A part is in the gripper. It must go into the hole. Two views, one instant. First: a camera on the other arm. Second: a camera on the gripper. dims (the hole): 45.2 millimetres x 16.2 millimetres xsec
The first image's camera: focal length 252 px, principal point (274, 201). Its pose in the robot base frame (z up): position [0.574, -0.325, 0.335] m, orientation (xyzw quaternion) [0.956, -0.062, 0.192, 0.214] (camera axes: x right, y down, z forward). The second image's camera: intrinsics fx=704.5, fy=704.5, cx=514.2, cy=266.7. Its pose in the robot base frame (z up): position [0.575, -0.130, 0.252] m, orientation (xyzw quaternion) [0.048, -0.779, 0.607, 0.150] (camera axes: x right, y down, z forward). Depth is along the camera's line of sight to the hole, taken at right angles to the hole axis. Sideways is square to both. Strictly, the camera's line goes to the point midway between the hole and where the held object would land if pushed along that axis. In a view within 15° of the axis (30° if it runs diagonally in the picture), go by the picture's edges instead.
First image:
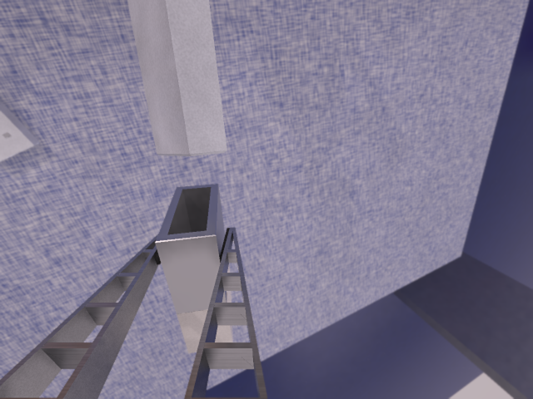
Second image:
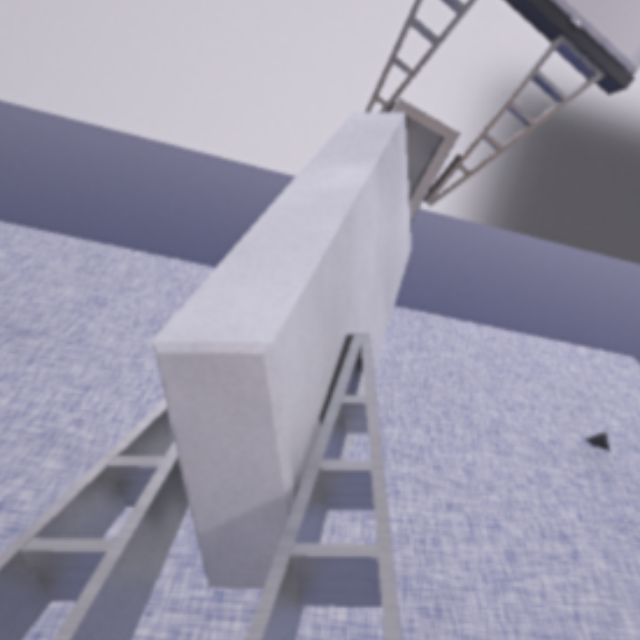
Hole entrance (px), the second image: (393, 182)
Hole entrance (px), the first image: (192, 207)
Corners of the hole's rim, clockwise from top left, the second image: (404, 113), (445, 137), (383, 248), (342, 226)
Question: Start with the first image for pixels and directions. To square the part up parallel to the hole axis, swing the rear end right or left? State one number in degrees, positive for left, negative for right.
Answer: 1
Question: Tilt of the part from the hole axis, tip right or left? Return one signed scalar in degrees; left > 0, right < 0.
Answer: 1
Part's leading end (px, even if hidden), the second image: (383, 182)
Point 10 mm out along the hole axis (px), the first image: (189, 189)
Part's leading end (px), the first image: (188, 154)
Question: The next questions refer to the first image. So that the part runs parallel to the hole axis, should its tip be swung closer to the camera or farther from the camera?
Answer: Farther
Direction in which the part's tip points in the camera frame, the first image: [0.08, 0.96, 0.25]
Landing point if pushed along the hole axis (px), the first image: (198, 207)
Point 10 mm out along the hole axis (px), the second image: (392, 184)
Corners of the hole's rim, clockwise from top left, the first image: (182, 189), (211, 186), (206, 230), (167, 234)
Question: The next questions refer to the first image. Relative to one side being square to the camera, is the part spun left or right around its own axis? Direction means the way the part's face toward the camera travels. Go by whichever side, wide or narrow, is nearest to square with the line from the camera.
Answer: Right
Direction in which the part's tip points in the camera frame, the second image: [-0.01, -0.42, 0.91]
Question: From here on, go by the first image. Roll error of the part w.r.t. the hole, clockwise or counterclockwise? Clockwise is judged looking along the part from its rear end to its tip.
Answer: Counterclockwise
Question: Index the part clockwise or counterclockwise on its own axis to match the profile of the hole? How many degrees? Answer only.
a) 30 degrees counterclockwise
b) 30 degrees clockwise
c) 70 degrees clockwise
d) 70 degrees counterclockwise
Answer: b
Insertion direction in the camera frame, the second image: [-0.12, -0.20, 0.97]
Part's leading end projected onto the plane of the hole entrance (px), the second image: (388, 175)
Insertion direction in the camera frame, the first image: [0.01, 0.88, 0.48]
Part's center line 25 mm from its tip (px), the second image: (369, 210)
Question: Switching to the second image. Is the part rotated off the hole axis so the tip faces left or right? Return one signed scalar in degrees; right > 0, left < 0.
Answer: 6
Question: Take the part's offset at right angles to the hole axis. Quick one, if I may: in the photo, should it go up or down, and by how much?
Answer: Down, 2.2 mm
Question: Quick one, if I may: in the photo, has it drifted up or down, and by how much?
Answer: Up, 2.2 mm
